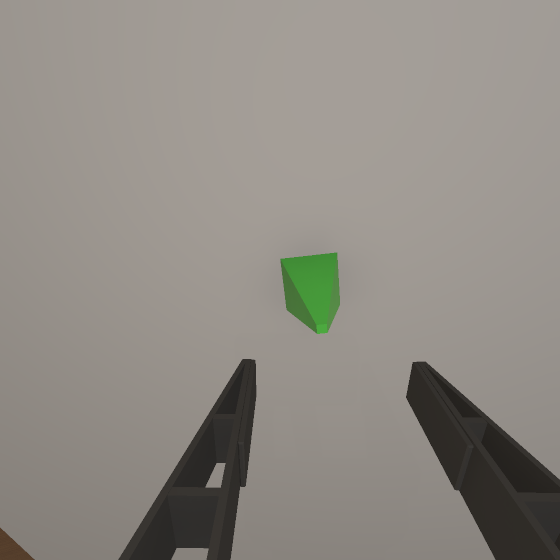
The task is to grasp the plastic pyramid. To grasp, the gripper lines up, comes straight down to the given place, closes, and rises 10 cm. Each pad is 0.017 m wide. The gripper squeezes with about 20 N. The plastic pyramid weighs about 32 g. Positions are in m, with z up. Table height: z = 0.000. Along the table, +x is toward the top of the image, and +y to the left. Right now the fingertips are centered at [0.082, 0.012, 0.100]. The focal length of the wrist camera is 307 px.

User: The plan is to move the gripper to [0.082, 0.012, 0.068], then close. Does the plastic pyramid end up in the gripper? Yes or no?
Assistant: No
